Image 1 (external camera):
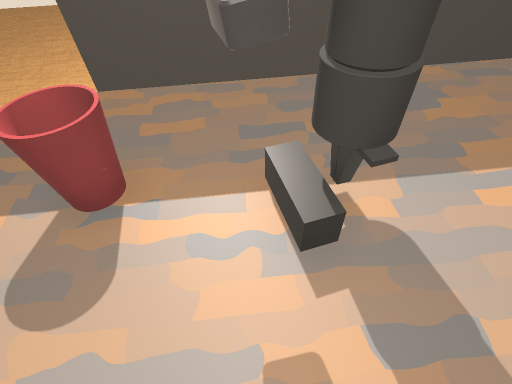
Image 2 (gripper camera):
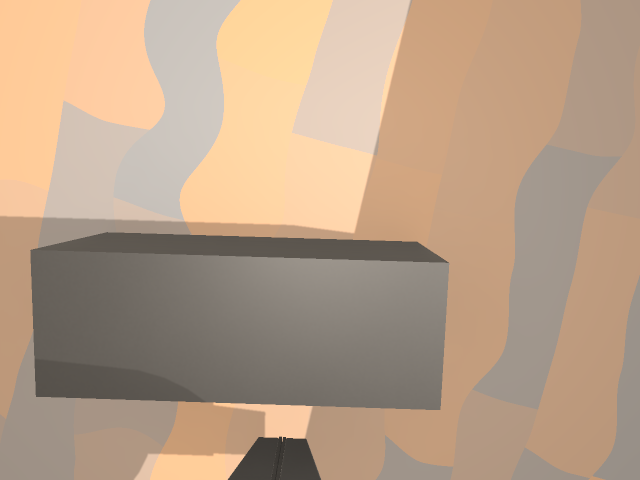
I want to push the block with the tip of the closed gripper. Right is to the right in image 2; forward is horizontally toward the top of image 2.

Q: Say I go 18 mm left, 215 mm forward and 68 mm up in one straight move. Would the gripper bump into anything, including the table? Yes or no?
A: Yes
